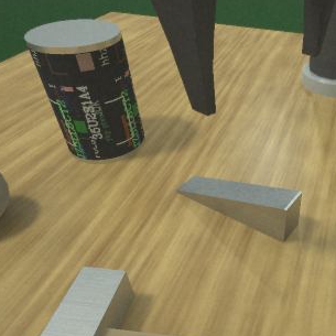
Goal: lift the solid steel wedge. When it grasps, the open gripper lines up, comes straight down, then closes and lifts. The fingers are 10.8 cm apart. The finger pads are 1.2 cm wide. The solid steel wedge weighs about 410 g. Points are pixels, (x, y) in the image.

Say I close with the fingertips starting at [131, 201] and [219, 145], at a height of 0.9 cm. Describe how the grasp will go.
The fingers miss it, and close on air.
